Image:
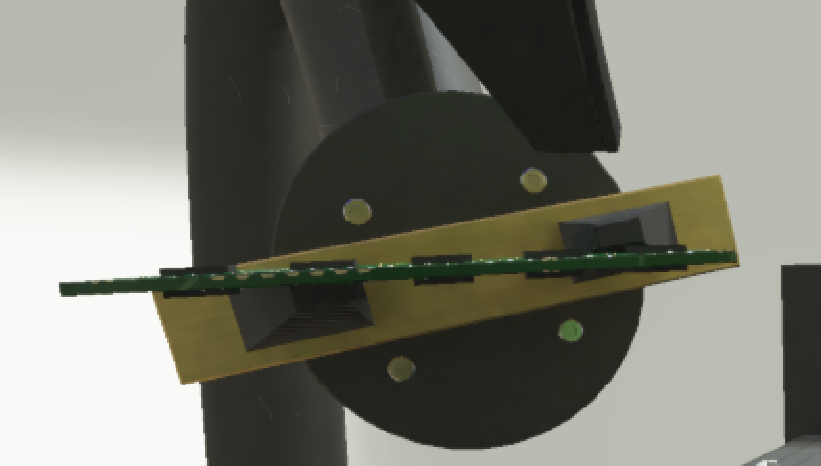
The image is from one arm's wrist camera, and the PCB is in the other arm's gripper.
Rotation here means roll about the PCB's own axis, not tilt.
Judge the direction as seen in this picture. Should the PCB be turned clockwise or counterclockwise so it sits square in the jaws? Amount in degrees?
8.6 degrees counterclockwise
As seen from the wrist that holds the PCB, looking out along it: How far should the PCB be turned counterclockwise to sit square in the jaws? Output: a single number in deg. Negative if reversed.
-8.6
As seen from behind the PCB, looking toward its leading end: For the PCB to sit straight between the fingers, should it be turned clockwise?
Yes
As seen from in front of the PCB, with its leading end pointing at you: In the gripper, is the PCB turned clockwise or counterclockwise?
Clockwise
